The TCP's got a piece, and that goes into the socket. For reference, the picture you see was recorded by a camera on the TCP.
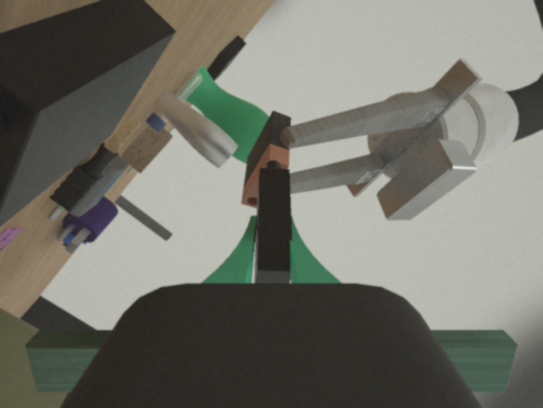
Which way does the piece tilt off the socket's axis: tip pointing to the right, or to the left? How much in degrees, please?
left, 4°

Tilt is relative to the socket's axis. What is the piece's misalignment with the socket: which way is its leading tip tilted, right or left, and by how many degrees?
Left, 4 degrees

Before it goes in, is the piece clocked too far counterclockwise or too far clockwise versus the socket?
counterclockwise

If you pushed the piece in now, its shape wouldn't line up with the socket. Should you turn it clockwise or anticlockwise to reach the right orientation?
Turn it clockwise.

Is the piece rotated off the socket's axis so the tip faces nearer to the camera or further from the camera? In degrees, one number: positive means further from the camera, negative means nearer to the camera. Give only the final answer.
-1

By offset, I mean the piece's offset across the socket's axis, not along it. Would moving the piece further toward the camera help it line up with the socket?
No

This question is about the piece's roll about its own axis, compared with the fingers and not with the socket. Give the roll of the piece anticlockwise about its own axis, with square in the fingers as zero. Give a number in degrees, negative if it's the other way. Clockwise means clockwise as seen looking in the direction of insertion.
-4
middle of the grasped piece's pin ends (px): [271, 183]
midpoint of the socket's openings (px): [263, 186]
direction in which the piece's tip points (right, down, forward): [0.00, -0.82, 0.57]
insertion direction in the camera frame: [0.06, -0.80, 0.59]
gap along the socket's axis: 2.4 mm
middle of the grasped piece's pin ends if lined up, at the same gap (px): [262, 190]
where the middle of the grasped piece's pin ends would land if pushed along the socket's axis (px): [271, 179]
